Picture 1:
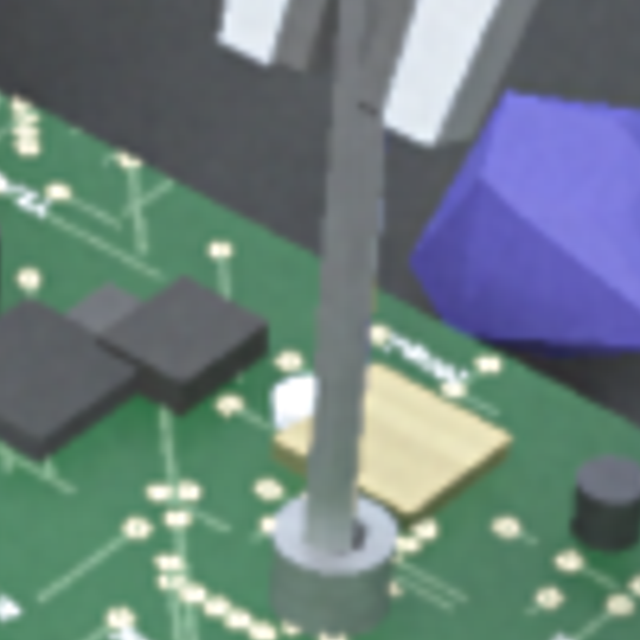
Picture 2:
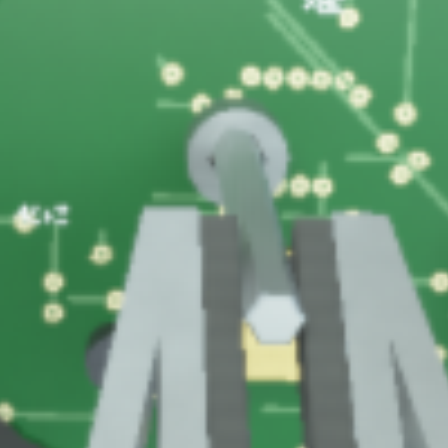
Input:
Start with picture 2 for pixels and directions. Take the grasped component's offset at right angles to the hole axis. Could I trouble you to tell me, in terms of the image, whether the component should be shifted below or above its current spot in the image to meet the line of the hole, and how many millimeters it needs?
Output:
Below, 1 mm

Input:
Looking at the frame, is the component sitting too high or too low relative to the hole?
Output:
Too high

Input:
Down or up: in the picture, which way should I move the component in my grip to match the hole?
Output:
down
